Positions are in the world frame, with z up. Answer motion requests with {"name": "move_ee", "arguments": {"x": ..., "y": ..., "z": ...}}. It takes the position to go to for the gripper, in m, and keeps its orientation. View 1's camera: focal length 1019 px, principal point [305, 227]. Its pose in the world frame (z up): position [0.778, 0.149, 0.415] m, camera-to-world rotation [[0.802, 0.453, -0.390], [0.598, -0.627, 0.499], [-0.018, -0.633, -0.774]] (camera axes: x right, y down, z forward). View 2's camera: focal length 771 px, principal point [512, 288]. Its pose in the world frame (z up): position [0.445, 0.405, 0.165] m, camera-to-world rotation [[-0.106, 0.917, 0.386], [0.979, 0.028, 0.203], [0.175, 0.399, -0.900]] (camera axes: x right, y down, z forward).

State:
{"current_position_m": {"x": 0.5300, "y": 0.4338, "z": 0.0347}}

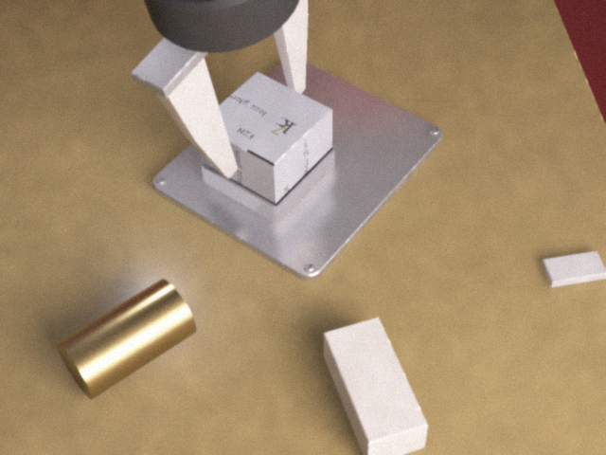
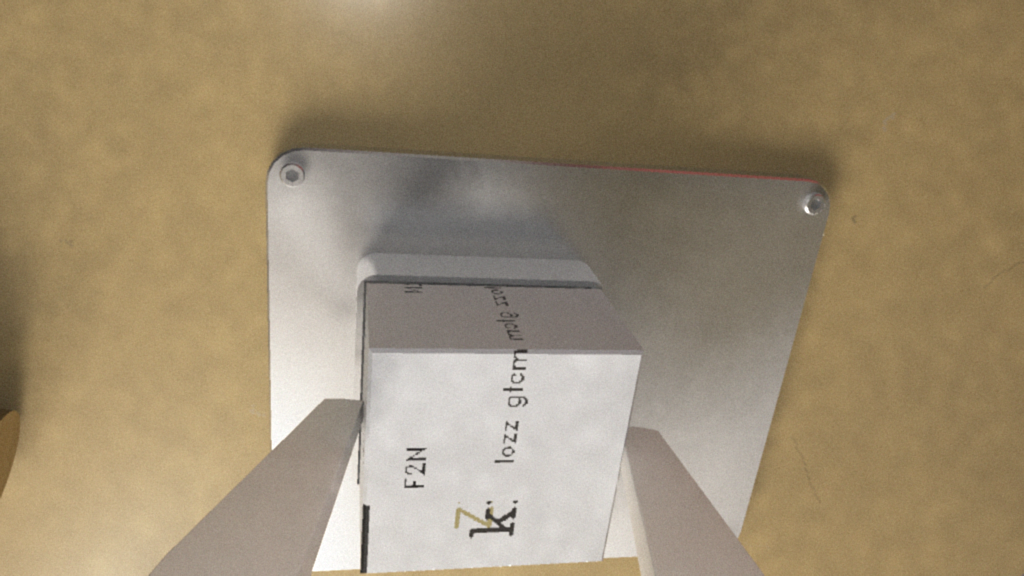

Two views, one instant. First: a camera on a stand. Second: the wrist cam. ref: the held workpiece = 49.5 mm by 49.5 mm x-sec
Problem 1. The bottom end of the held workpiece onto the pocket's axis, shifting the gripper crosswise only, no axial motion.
{"name": "move_ee", "arguments": {"x": 0.5305, "y": 0.4338, "z": 0.0347}}
